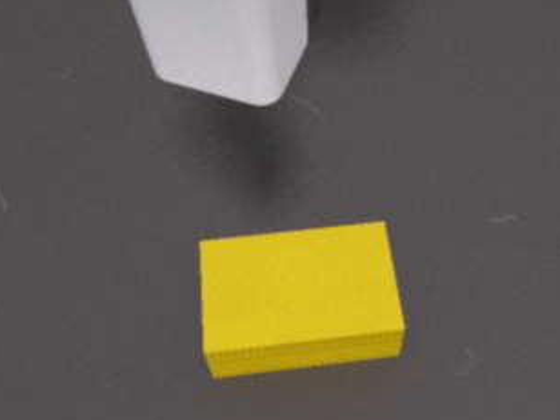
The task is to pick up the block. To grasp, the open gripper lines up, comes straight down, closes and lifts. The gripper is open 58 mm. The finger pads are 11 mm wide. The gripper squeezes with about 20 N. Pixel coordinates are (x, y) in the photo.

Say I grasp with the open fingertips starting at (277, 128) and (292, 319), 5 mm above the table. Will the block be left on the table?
Yes
